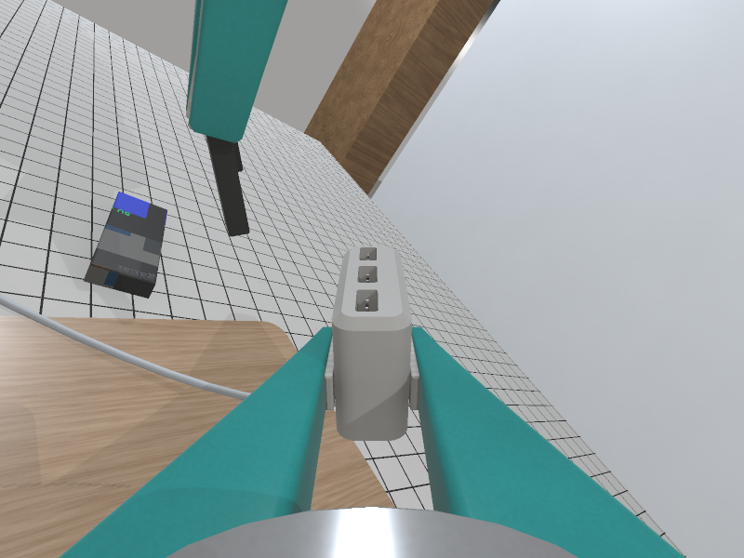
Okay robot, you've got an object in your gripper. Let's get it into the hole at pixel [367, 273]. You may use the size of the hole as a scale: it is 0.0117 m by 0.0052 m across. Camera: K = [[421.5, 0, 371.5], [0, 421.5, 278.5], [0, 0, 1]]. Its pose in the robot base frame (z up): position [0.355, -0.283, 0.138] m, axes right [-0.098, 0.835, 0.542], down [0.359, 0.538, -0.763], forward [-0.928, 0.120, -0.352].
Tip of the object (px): (237, 228)
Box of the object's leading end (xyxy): [225, 221, 250, 237]
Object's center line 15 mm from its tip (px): (223, 163)
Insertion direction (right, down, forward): [0.00, 0.92, 0.40]
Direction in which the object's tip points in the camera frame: [0.07, 0.90, 0.42]
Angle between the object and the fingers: 22.6°
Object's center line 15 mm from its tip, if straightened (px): (228, 162)
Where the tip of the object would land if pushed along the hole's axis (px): (245, 291)

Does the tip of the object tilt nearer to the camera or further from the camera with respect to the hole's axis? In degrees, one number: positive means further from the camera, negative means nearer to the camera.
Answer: +1.1

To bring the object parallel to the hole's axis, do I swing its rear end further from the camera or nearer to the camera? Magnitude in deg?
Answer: Further, 1.1°

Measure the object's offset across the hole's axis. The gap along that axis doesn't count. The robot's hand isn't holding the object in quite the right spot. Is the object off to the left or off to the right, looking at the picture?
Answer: It's off to the left.

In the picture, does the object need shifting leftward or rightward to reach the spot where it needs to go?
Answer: It needs shifting rightward.

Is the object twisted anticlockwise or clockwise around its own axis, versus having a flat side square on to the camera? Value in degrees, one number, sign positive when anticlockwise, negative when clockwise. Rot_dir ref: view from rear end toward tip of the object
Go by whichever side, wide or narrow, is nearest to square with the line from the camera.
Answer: +3.0

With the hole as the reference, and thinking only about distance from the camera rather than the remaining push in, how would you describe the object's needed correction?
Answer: Further from the camera

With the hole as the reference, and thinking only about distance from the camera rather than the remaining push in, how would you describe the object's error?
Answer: Closer to the camera than the target

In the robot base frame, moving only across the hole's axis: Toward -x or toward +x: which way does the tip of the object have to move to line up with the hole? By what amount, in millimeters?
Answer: -x, 14.4 mm

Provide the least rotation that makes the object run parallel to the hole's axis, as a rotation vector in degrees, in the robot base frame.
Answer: [-4, -2, -1]

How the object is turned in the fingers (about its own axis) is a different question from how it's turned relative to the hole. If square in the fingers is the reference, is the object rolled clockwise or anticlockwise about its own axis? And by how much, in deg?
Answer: Anticlockwise, 0.1°

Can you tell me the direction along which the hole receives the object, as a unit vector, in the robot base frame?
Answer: [-0.04, 0.54, -0.84]

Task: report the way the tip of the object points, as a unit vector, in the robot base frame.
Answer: [-0.07, 0.59, -0.80]

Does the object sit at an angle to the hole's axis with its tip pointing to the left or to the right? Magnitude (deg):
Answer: Right, 4.1°

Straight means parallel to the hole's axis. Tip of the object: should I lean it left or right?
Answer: Left.

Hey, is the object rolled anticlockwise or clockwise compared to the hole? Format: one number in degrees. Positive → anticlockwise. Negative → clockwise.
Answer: +22.5
